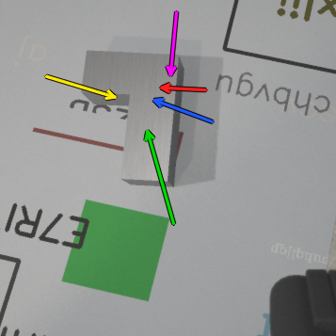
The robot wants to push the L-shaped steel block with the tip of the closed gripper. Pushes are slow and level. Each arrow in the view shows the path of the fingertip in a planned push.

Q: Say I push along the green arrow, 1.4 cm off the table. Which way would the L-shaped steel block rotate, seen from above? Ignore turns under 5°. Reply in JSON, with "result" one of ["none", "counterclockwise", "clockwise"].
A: {"result": "none"}
